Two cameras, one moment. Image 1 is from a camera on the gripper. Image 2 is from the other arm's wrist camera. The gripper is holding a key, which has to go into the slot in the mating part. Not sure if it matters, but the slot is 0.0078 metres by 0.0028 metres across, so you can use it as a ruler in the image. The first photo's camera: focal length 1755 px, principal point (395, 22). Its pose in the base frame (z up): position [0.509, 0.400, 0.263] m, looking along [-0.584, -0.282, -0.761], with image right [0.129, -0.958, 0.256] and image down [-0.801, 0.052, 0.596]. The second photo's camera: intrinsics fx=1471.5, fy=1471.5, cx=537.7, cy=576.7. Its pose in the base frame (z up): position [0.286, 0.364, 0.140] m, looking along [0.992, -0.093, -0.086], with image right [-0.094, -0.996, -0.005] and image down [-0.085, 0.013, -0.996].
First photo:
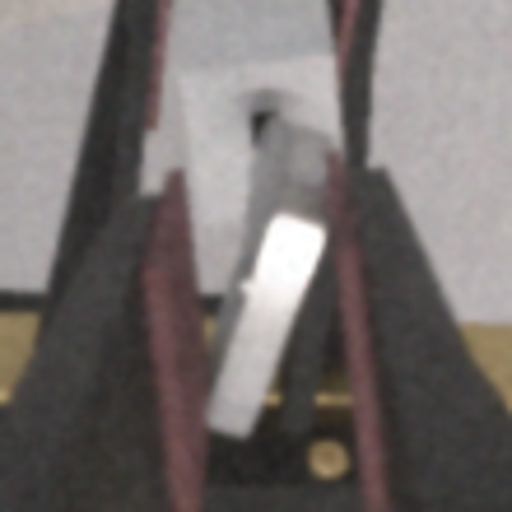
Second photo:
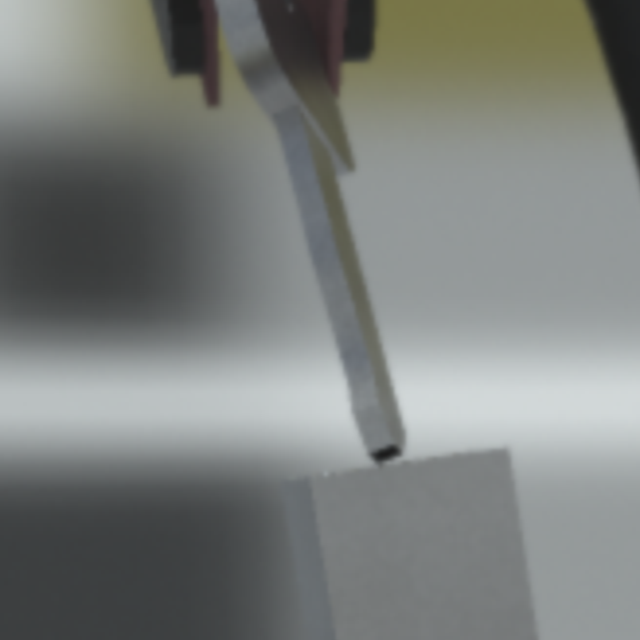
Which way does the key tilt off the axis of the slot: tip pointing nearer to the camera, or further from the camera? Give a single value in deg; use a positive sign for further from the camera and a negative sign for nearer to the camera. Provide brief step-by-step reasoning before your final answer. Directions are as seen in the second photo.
If it were straight, the key would be seen about 90° from end-on
It's seen about 118° from end-on
Its back end leans 118 - 90 = 28° further from the camera, so its tip points nearer to the camera
=> -28
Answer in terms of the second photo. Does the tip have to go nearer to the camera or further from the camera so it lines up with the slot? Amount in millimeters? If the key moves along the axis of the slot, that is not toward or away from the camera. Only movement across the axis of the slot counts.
0.0 mm
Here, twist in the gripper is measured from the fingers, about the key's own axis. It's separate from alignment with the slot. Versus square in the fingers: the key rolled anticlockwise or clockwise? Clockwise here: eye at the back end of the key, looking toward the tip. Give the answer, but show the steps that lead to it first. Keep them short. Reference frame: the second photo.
Across its tip, its midline runs from (372, 459) to (398, 449)
Square in the fingers, that would run from (371, 456) to (399, 452)
So it's rolled about 26° clockwise
=> clockwise
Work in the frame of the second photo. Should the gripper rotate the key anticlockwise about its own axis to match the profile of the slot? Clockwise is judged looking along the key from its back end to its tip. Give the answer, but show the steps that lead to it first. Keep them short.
Across its tip, its midline runs from (372, 459) to (398, 449)
Matched to the slot, that would run from (371, 456) to (399, 452)
So it's rolled about 26° clockwise
=> yes
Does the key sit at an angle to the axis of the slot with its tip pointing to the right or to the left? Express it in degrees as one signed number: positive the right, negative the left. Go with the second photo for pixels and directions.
5
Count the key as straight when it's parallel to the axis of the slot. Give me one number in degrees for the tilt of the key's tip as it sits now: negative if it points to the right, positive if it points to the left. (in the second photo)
-5°
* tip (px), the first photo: (267, 148)
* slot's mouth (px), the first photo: (266, 142)
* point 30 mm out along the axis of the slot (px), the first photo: (287, 380)
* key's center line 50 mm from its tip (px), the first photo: (268, 307)
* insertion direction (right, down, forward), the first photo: [-0.11, -0.60, 0.79]
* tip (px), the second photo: (385, 454)
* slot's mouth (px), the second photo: (387, 464)
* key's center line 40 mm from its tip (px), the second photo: (282, 59)
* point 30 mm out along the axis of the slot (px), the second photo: (322, 67)
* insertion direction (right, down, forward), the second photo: [0.15, 0.98, 0.10]
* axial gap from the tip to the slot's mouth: 0.8 mm
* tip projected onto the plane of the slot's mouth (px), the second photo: (387, 464)
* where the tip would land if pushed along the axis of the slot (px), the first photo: (267, 142)
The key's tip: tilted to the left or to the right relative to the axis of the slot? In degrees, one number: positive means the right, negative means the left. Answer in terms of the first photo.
1
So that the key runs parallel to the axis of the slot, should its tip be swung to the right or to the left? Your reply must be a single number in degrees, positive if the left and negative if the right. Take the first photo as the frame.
1
